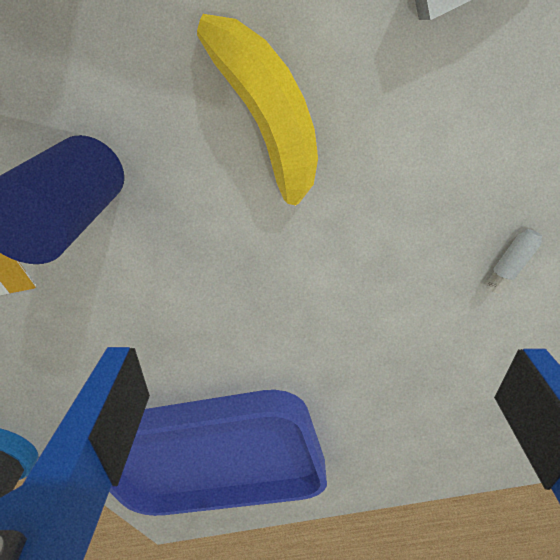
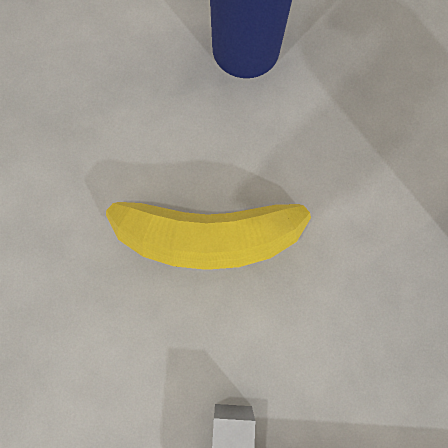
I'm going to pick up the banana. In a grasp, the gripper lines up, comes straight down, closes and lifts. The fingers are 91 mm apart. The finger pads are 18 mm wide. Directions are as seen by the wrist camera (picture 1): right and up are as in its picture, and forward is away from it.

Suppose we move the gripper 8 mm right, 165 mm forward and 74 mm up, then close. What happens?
It slips out of the fingers as they lift.
